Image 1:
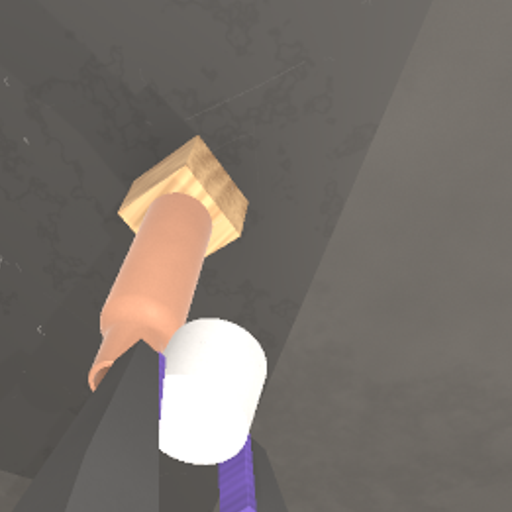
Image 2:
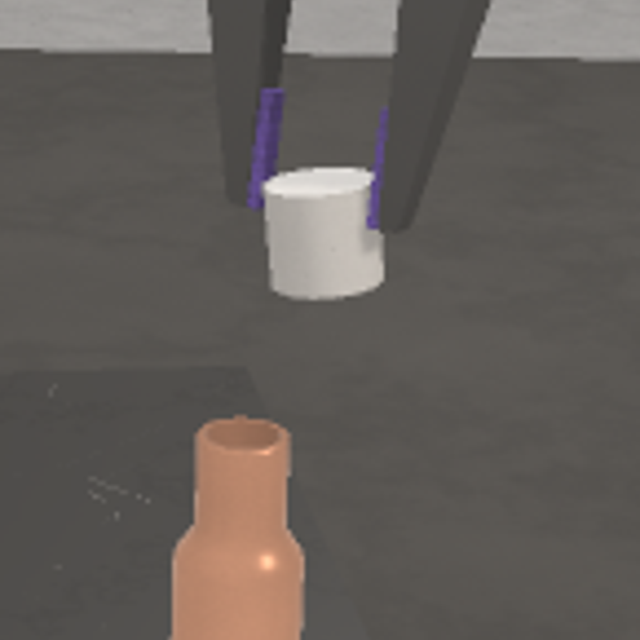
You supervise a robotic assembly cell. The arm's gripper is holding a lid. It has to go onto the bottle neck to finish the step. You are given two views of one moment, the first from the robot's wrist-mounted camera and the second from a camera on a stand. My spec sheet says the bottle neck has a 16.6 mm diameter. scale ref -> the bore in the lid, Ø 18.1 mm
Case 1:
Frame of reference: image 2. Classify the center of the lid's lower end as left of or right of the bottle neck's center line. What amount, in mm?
14.4 mm right
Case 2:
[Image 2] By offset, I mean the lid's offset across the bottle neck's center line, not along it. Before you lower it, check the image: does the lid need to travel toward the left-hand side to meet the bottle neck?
Yes
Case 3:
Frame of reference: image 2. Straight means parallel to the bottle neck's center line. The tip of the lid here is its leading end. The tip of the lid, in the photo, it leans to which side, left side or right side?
right
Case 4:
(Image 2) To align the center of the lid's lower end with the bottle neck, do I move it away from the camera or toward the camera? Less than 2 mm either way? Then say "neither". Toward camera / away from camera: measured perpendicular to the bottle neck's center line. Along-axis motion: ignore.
toward
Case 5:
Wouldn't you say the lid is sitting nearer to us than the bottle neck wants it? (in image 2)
No
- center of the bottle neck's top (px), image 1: (118, 385)
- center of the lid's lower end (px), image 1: (216, 362)
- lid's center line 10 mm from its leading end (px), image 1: (204, 390)
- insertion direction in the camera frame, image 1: [0.20, -0.67, 0.71]
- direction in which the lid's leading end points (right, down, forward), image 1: [0.29, -0.59, 0.76]
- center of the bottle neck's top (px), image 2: (243, 434)
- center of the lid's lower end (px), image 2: (328, 283)
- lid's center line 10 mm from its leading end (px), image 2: (323, 232)
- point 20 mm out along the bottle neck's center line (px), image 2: (247, 330)
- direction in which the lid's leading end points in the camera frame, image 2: [0.05, 0.95, 0.32]
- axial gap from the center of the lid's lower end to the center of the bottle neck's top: 17.3 mm
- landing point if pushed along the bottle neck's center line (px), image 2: (324, 367)
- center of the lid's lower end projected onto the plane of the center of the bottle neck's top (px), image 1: (227, 313)
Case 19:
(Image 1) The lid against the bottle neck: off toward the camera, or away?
toward the camera
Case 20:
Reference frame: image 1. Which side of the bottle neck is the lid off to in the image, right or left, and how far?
Right, 19.9 mm
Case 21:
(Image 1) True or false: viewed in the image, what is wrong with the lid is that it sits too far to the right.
True
